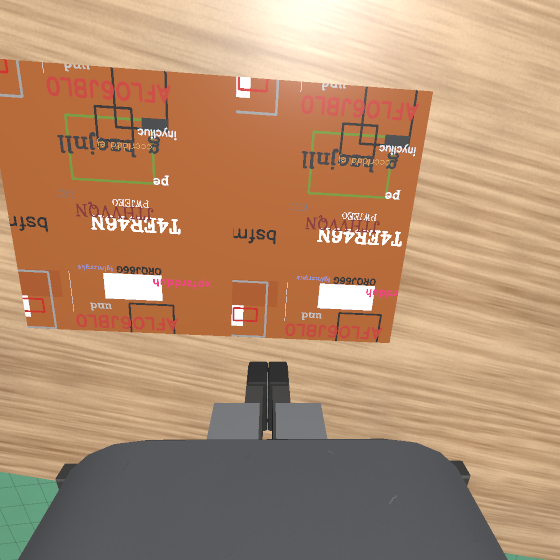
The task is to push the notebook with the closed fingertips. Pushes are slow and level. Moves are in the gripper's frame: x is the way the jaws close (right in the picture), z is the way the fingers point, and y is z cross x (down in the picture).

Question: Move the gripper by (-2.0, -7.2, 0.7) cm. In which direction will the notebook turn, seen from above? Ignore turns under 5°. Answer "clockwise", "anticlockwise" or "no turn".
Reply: no turn
